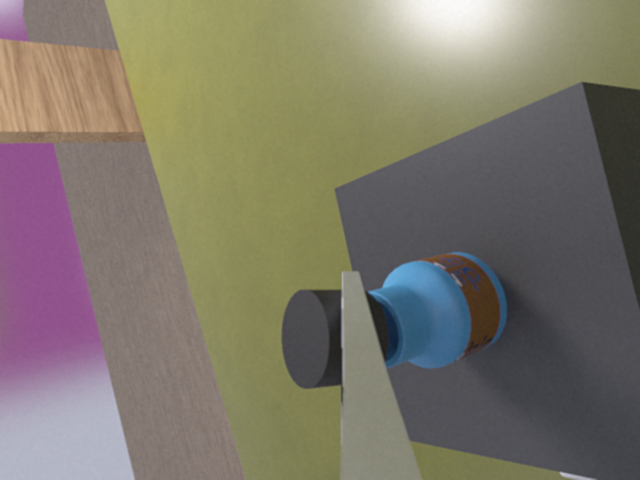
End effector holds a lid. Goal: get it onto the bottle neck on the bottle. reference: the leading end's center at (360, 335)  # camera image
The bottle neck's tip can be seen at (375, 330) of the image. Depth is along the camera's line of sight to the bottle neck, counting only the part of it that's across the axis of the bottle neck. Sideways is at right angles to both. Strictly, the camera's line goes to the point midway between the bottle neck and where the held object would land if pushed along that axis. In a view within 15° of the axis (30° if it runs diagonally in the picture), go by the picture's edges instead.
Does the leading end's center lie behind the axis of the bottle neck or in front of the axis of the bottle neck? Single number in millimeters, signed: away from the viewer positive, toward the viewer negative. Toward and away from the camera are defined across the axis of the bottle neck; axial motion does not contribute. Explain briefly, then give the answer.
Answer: Leading end at (360, 335), bottle neck at (375, 330)
Gap along the axis ≈ 6.7 mm
Pushed straight on, it lands at (375, 330)
Its miss has a component of 0.1 px away from the viewer
Scale that way ≈ 1.95 px/mm
Offset = 0.1 / 1.95 = 0.1 mm
So: 0.1
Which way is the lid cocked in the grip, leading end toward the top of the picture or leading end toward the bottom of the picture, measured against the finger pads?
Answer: Down
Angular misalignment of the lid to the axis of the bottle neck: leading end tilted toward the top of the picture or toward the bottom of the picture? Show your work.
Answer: Leading end at (360, 335)
20 mm back along its center line: (306, 338)
If it were straight, that would be at (311, 352)
The difference has a component of 14.9 px toward the top of the picture
At about 3.37 px/mm, that's 14.9 / 3.37 = 4.4 mm
Its tail end leans asin(4.4 / 20) = 13° that way, so its leading end points toward the bottom of the picture
So: Down
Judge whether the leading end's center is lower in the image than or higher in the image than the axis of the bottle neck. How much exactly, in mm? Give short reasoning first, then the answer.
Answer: Leading end at (360, 335), bottle neck at (375, 330)
Gap along the axis ≈ 6.7 mm
Pushed straight on, it lands at (375, 330)
Its miss has a component of 0.2 px toward the bottom of the picture
Scale that way ≈ 3.07 px/mm
Offset = 0.2 / 3.07 = 0.1 mm
So: 0.1 mm lower
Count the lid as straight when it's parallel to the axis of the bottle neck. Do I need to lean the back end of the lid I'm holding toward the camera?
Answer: Yes.
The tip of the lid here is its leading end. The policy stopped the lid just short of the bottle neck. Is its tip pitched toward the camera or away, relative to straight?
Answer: Its tip is pitched toward the camera.
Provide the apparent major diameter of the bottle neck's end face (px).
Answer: 76
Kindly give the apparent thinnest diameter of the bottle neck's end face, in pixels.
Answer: 48
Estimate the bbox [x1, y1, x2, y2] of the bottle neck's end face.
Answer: [350, 293, 402, 367]
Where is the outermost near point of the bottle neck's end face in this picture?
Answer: (399, 322)
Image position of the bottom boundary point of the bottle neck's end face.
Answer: (388, 366)
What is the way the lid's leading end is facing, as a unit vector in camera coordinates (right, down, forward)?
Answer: [0.85, 0.06, 0.52]
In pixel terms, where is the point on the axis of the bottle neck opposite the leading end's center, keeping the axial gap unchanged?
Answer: (360, 335)
